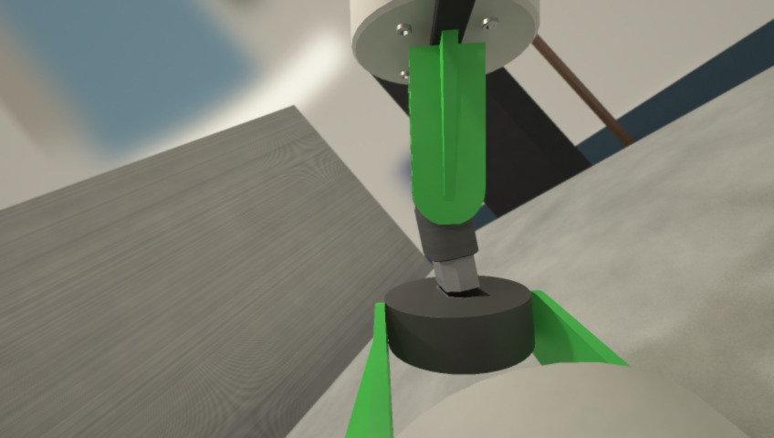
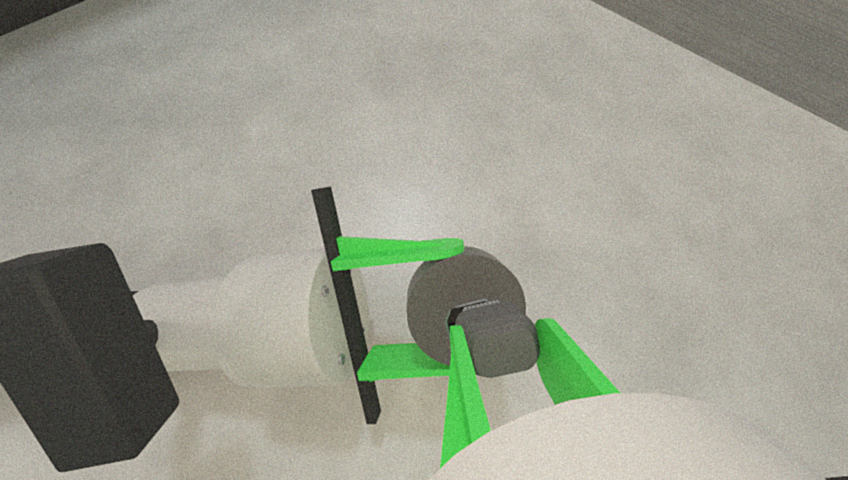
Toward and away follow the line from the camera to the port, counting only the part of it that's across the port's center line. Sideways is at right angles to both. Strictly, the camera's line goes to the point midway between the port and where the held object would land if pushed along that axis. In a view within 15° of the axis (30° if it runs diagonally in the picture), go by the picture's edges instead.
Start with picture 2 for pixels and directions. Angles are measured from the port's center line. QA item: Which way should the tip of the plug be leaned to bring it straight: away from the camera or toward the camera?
The tip should be leaned 7° toward the camera.
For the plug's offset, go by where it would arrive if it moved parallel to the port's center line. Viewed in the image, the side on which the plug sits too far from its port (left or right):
Right
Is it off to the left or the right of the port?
right
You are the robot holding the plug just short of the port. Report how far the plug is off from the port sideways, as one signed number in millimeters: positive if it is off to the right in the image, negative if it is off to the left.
+5.0 mm
